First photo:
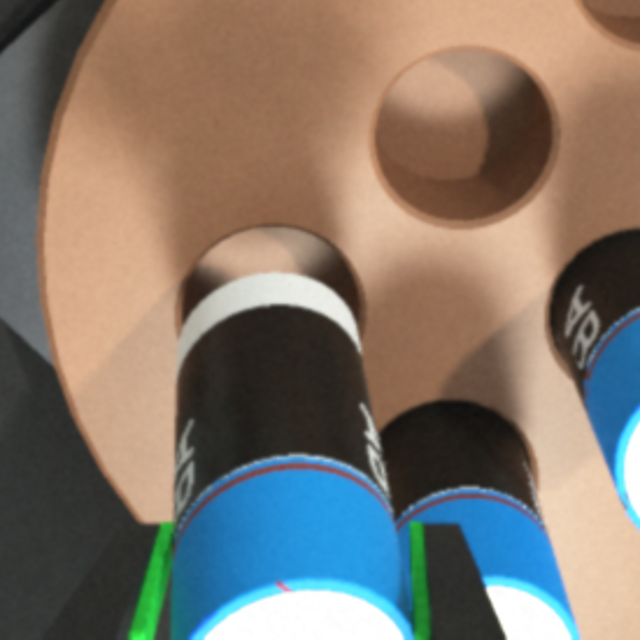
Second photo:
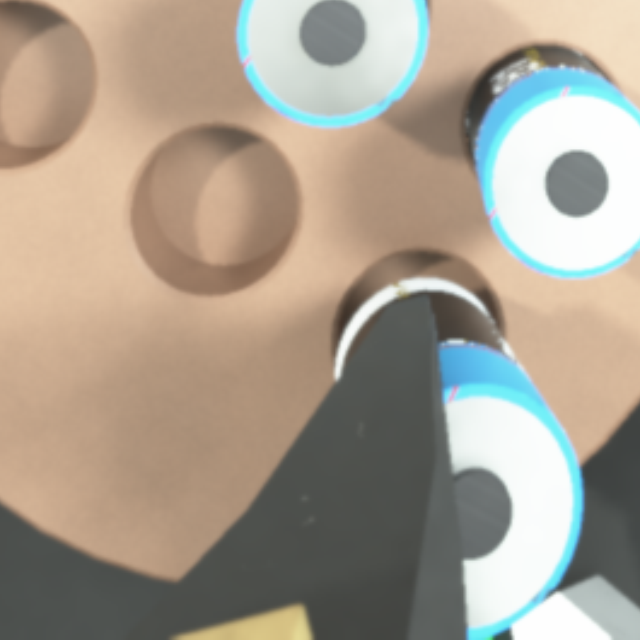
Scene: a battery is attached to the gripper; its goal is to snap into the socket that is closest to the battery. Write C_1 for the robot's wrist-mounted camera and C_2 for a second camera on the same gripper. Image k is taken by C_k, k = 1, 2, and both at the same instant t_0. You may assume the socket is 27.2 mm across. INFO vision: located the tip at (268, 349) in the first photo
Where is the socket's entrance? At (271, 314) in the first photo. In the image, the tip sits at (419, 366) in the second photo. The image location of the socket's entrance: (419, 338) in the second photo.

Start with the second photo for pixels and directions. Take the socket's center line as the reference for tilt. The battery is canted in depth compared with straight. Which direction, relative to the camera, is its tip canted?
Away from the camera
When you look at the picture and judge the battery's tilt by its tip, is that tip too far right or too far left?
The tip is too far left.
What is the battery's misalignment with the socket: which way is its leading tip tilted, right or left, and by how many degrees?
Left, 6 degrees
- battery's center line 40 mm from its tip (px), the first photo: (289, 597)
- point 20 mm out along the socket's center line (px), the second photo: (420, 395)
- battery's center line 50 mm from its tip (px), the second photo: (472, 510)
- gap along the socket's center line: 0.010 m
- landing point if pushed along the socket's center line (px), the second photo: (418, 340)
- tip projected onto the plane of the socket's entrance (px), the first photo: (269, 313)
